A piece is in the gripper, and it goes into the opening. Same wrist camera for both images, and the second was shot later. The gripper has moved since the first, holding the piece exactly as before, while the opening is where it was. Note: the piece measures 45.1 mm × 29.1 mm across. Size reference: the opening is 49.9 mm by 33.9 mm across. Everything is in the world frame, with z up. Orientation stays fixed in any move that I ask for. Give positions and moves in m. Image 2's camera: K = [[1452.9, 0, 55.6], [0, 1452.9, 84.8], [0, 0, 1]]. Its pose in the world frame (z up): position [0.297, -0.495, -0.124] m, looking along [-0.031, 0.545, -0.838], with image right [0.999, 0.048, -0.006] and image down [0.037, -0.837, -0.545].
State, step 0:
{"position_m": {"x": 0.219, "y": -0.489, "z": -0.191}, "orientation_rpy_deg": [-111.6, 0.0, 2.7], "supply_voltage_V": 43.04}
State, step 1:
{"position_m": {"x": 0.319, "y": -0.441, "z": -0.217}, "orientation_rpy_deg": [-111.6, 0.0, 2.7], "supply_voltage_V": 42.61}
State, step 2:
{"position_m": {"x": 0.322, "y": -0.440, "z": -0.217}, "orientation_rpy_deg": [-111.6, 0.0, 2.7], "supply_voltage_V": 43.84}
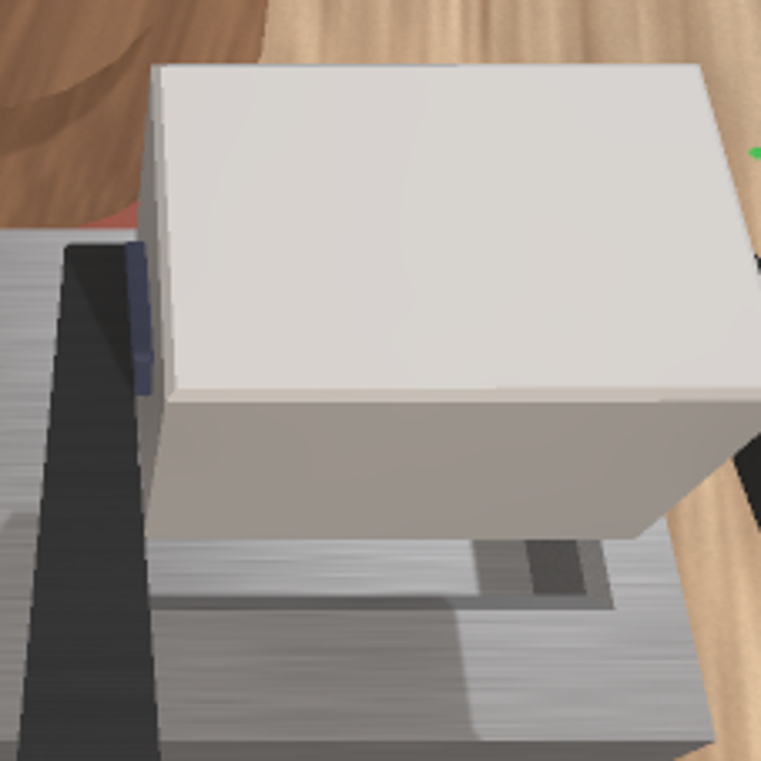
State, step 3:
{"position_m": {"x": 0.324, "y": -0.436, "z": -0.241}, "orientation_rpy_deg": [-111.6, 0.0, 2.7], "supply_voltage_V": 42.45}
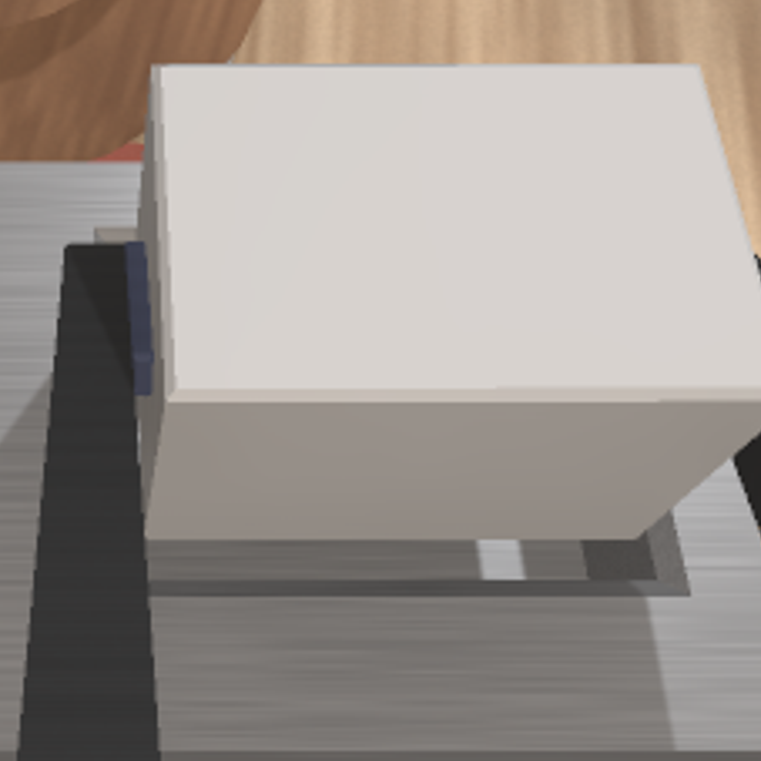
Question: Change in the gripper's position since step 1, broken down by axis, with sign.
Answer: {"x": 0.005, "y": 0.005, "z": -0.024}
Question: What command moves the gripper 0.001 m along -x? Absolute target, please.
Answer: {"x": 0.323, "y": -0.436, "z": -0.241}
